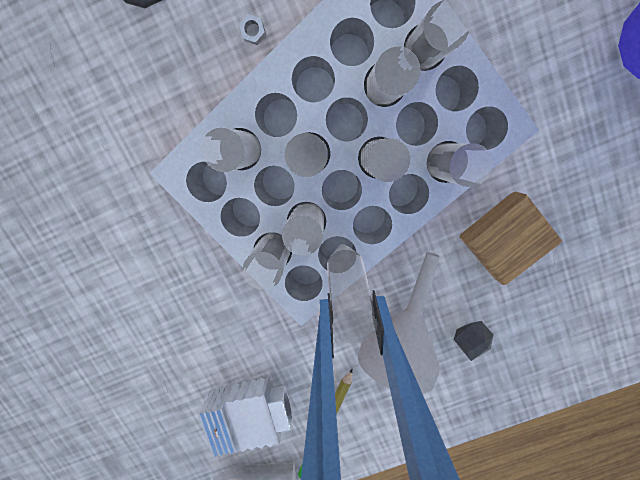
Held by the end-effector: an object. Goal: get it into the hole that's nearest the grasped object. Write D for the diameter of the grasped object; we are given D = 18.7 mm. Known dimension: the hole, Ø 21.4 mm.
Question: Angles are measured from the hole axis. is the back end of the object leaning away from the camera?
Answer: yes

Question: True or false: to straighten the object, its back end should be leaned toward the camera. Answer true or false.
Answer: true

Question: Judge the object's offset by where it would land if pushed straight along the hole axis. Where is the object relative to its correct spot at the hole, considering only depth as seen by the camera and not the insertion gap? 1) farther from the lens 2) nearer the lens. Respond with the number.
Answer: 2

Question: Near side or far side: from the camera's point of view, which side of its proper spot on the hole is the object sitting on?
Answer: Near side

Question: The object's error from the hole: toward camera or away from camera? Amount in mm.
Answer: Toward camera, 4 mm.

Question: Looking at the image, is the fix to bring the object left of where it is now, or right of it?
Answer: The fix is to bring it left.

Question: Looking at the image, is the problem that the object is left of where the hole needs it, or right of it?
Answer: It's right of it.

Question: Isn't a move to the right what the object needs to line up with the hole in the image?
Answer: No
